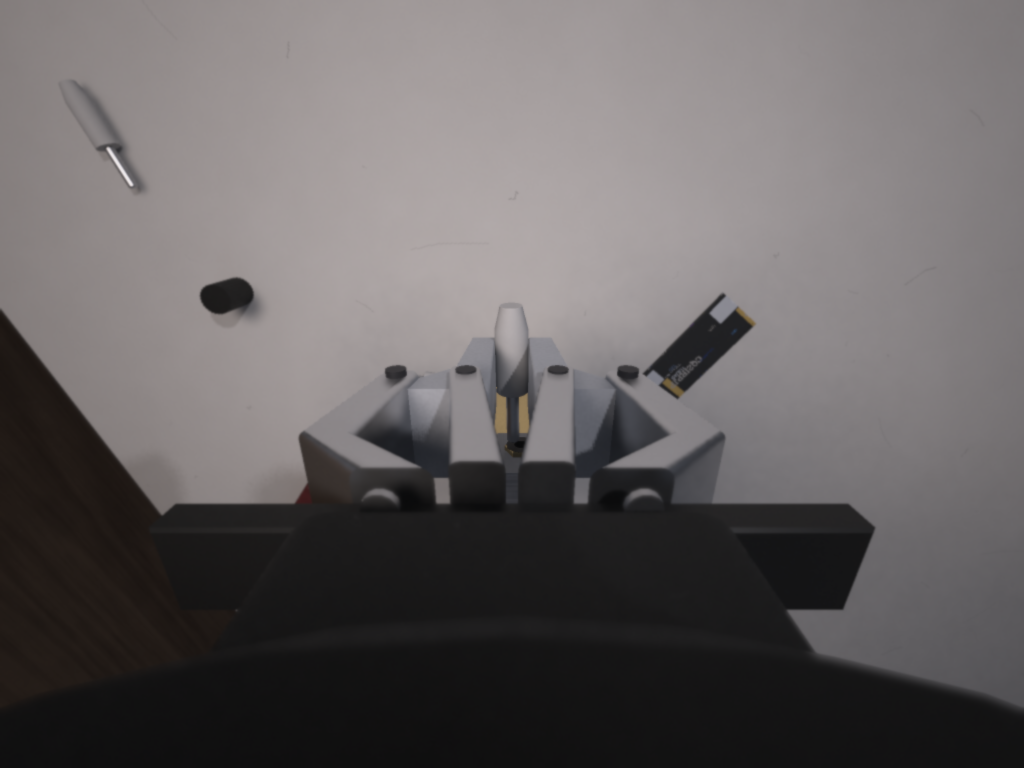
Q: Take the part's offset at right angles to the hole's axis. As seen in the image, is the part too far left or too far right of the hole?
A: Too far left
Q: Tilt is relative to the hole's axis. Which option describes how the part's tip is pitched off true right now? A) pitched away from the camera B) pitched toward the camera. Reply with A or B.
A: A
